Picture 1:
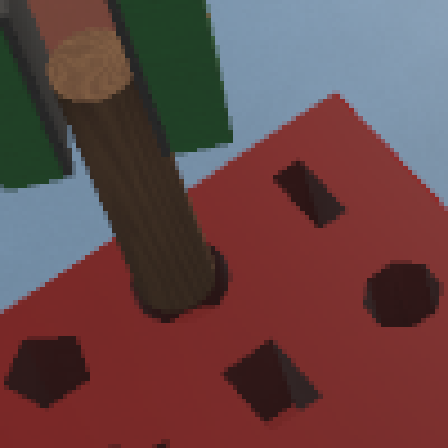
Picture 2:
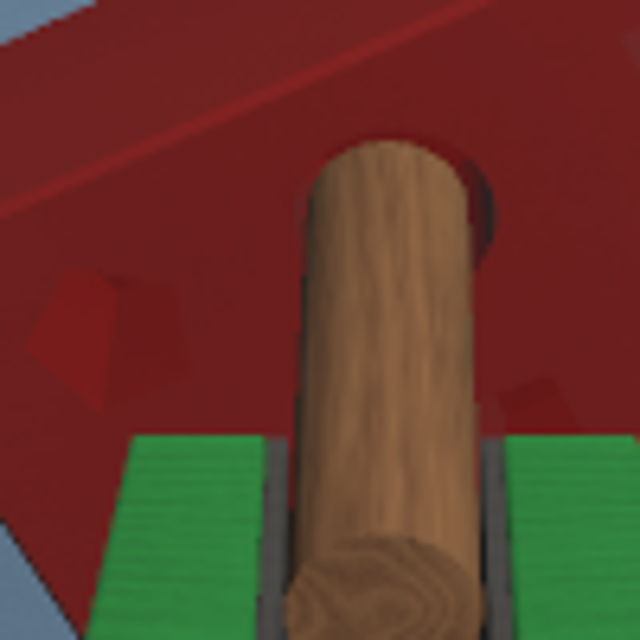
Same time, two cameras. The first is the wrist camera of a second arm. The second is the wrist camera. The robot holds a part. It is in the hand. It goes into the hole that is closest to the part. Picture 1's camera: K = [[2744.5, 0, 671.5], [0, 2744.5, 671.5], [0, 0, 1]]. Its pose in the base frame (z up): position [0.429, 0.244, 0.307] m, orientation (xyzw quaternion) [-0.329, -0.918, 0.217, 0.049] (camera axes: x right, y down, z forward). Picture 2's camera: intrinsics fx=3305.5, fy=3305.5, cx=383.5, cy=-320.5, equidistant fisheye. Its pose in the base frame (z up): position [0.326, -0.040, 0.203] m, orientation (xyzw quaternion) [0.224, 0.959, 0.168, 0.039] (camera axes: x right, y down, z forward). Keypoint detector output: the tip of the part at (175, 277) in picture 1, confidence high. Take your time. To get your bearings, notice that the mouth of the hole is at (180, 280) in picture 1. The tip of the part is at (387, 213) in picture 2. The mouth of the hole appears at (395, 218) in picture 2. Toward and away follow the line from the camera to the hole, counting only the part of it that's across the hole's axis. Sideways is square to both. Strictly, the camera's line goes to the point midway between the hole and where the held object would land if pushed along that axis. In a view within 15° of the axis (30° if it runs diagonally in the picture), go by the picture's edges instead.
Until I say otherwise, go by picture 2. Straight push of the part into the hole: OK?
Yes. It's lined up and straight, so guide it straight in.
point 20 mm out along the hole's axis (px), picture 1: (143, 185)
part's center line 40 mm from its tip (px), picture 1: (95, 74)
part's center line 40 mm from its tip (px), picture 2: (383, 594)
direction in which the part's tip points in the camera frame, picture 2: [0.01, -0.34, 0.94]
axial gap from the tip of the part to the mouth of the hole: 0 mm
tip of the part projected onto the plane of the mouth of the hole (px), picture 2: (387, 211)
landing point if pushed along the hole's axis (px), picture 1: (176, 278)
